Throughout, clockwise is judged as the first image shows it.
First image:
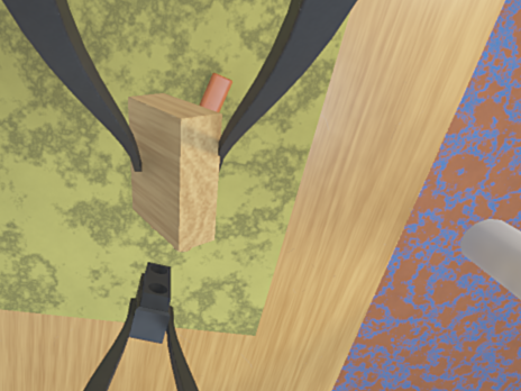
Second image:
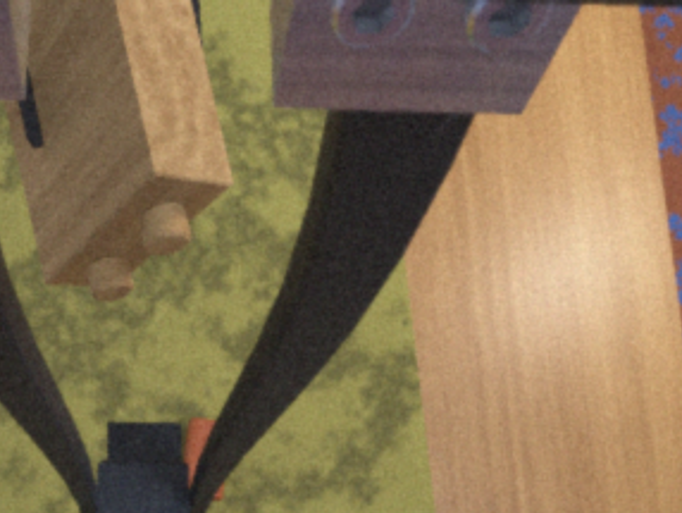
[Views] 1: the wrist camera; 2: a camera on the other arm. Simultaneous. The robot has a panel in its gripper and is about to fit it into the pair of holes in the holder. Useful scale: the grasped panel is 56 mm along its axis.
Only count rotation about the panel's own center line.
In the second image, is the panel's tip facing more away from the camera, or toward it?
Toward
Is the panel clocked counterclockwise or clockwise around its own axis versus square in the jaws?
Counterclockwise
